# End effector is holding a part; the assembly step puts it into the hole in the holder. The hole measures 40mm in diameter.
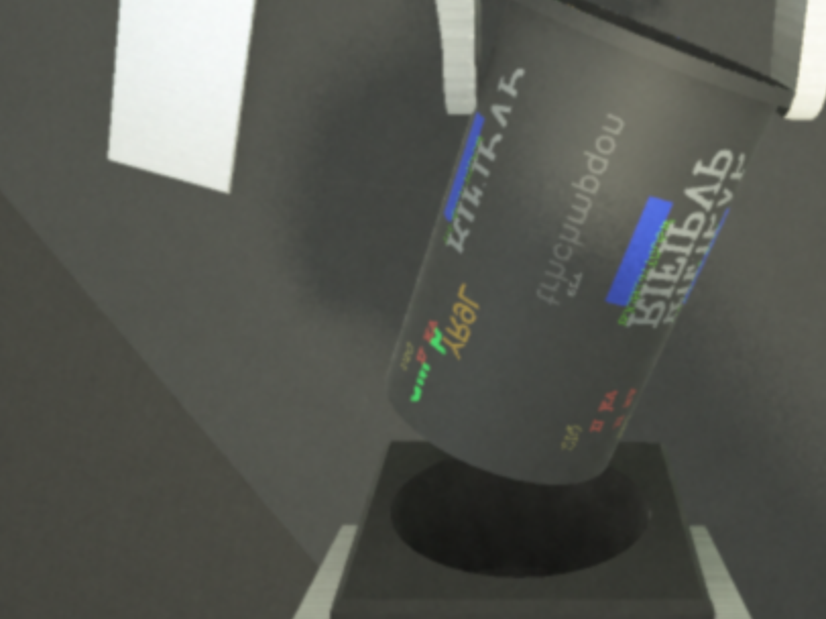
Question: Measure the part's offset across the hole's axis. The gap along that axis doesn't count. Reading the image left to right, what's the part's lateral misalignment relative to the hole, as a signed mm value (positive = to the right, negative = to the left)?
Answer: -3.2 mm
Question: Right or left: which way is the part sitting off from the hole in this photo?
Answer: left
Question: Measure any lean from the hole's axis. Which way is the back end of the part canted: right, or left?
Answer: It's canted right.
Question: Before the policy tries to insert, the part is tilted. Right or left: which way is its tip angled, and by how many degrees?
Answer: Left, 19.7 degrees
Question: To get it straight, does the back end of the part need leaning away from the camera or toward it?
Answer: Away from the camera
